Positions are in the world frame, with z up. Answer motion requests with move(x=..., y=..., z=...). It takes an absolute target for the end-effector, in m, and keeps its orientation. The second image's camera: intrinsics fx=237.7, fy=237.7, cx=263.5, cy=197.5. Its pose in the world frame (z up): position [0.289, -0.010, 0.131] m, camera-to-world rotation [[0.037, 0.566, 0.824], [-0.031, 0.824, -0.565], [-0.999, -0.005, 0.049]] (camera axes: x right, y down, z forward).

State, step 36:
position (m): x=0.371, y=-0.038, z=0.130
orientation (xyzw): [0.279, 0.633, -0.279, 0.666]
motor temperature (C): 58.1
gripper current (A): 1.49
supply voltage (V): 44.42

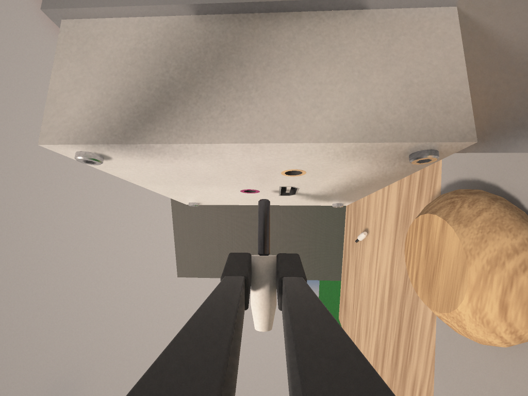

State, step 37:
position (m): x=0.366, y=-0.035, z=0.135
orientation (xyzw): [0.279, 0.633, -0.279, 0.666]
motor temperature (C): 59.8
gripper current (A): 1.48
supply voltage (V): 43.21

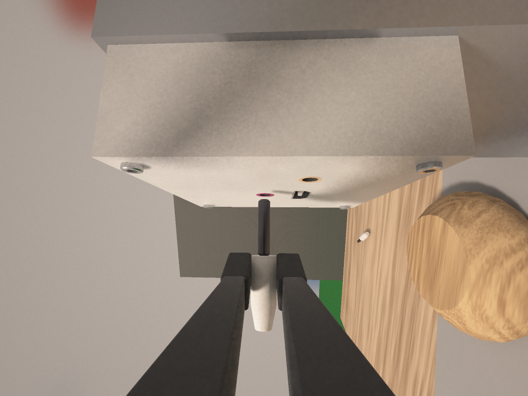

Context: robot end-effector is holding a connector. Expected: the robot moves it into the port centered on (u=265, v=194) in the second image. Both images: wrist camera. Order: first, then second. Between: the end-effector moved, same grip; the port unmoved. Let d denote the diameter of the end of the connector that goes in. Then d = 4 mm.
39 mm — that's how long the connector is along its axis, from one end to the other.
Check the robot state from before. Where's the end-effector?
x=0.366, y=-0.035, z=0.135

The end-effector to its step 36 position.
move(x=0.371, y=-0.038, z=0.130)
